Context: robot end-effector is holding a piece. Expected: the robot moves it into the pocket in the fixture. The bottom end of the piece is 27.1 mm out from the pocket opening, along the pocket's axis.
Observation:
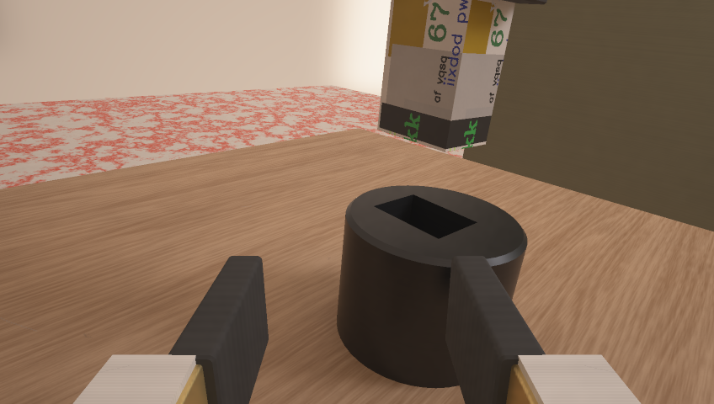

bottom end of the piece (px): (430, 136)
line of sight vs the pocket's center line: 67 degrees
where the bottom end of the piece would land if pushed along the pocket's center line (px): (418, 214)

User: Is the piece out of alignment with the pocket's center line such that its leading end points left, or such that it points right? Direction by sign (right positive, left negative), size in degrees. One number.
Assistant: 0
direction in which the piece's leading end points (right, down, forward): [-0.09, 0.92, 0.39]

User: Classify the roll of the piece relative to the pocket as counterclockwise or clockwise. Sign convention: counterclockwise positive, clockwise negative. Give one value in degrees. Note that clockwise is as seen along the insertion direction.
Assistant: -1
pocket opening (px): (424, 214)
